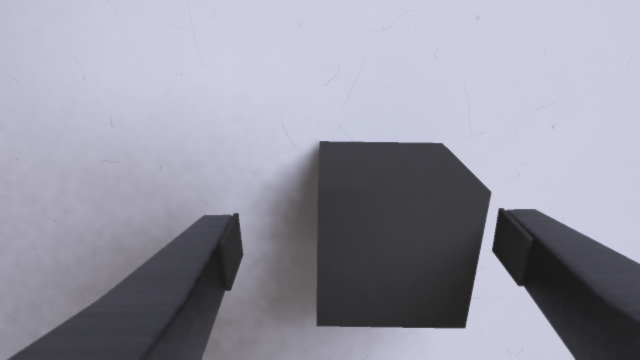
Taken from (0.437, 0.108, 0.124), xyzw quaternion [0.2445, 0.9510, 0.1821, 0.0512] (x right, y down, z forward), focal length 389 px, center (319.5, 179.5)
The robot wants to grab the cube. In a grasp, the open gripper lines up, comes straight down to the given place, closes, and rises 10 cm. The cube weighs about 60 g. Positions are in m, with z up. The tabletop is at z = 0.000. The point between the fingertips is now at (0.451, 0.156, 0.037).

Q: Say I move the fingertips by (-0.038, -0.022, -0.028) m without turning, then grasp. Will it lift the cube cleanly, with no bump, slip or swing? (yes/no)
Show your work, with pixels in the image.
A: Open fingertips: (328, 69) and (555, 64)
Their height above the table: 0.009 m
Way in: clear.
Between the pads: nothing. They close 0.018 m to the side of it.
Answer: no

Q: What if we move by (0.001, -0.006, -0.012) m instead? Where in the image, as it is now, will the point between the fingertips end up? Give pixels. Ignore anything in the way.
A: (349, 196)

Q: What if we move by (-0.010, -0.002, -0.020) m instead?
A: (387, 178)

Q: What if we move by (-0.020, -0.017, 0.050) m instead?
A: (505, 260)

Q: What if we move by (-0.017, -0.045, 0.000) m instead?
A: (346, 29)
